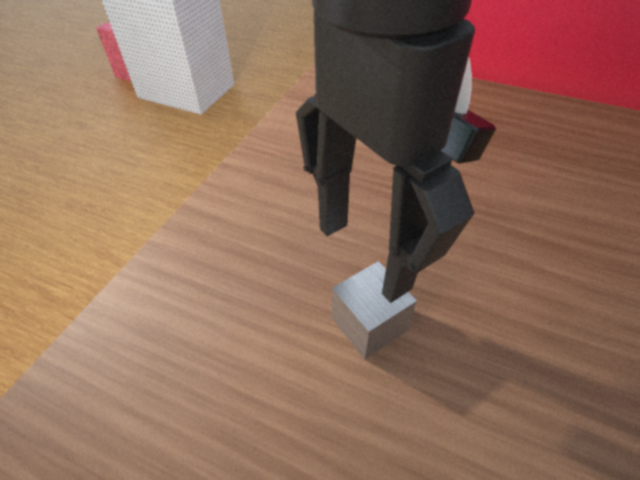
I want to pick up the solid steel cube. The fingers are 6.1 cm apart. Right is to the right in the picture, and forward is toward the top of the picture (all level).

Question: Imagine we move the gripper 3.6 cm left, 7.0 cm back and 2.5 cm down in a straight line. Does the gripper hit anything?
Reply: No
